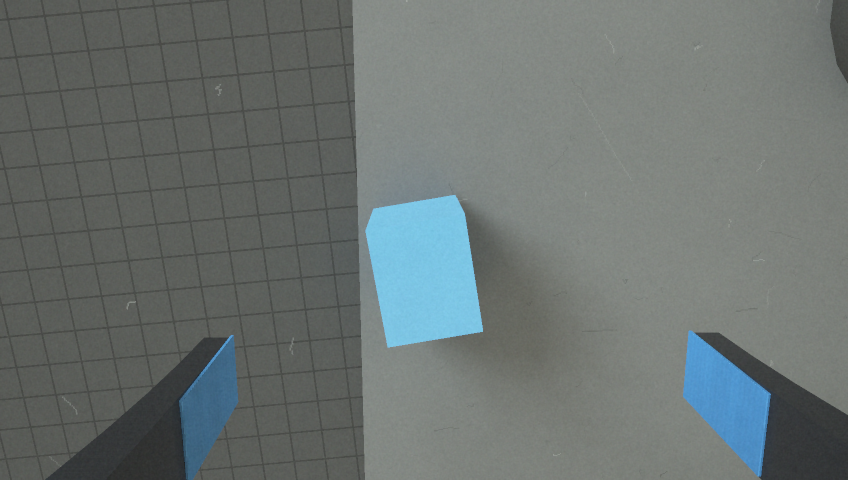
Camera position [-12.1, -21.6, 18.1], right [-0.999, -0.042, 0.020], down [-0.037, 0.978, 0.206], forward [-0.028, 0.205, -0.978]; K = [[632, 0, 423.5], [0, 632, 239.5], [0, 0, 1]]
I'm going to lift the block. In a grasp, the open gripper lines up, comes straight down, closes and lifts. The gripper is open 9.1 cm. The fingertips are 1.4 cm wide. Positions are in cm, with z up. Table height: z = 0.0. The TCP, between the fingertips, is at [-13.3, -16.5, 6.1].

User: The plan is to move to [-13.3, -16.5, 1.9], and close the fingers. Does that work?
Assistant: Yes
